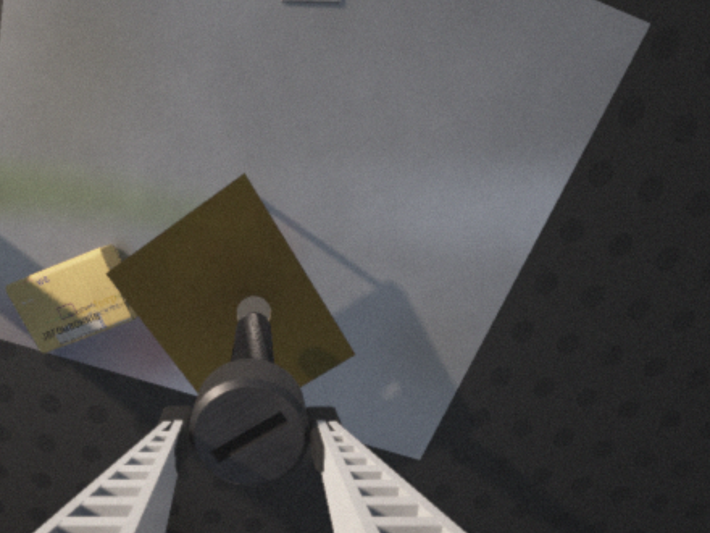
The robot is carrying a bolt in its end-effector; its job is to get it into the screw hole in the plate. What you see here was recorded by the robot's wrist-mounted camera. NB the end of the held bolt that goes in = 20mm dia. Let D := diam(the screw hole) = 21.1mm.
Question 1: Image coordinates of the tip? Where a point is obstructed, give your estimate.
[253, 328]
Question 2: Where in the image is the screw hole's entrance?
[253, 313]
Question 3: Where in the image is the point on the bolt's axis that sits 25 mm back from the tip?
[253, 341]
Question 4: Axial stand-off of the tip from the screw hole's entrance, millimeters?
Can't tell exactly when looking along the axis: probably 11 to 40 mm. A side view would settle it.
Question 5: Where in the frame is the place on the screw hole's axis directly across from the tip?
[254, 322]
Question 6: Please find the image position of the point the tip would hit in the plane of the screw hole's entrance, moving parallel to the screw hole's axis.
[253, 318]
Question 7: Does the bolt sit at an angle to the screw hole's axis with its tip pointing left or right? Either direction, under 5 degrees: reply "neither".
neither
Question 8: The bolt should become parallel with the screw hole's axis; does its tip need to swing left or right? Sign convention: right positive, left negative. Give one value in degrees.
-1
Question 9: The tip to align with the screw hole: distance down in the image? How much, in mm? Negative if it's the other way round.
-3
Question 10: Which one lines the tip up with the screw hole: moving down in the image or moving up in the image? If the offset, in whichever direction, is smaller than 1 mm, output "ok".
Up
